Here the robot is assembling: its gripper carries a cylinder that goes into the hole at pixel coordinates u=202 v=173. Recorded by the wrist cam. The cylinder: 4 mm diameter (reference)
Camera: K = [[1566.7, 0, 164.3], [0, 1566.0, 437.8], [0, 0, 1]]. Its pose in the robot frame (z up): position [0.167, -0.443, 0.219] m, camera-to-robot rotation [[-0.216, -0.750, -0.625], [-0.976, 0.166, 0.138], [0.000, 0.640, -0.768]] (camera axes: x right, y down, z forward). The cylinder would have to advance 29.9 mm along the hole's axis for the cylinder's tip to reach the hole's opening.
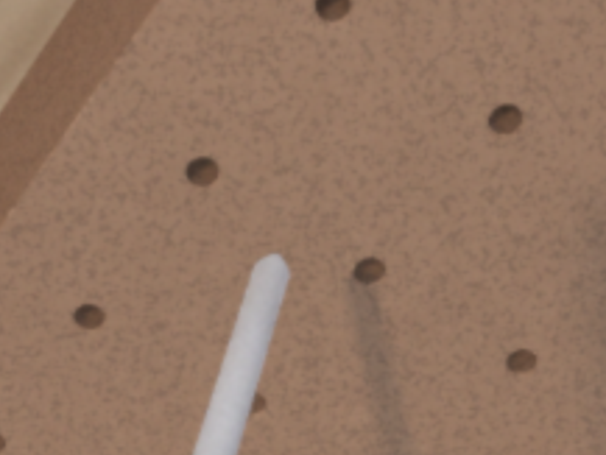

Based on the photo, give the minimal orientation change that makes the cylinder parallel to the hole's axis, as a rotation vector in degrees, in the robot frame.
[14, 0, 0]

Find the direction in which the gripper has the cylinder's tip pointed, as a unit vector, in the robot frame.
[0.00, -0.24, -0.97]

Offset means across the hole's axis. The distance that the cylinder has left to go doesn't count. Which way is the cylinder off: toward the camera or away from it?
Toward the camera, 5.8 mm.

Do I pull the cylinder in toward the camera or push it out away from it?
Push it out away from the camera, 5.8 mm.

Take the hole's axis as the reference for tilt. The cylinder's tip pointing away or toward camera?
toward

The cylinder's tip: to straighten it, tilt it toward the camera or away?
Away, by 2°.

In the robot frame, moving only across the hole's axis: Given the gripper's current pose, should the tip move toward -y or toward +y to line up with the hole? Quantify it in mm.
+y, 8.7 mm

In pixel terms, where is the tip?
[275, 260]

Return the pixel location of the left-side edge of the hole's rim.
[186, 175]

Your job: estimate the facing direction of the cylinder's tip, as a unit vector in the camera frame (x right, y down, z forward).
[0.23, -0.66, 0.71]

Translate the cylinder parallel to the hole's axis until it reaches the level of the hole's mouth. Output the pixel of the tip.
[262, 129]

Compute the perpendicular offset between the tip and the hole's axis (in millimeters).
9.9 mm
